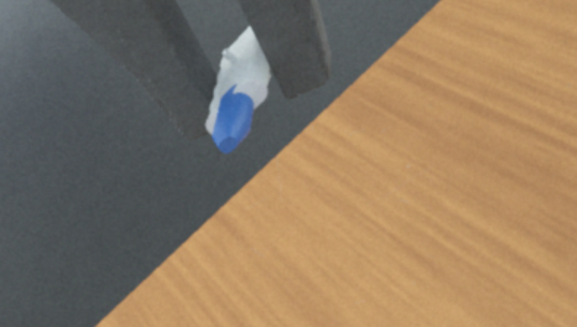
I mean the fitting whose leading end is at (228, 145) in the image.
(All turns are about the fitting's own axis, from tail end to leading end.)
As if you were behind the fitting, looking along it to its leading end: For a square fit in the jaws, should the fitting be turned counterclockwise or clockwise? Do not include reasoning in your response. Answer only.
Counterclockwise
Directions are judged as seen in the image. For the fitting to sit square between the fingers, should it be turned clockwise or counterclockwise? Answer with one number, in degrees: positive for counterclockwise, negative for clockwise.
-22
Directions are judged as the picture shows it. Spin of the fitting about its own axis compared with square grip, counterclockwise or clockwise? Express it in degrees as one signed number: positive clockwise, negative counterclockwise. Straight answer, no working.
-22
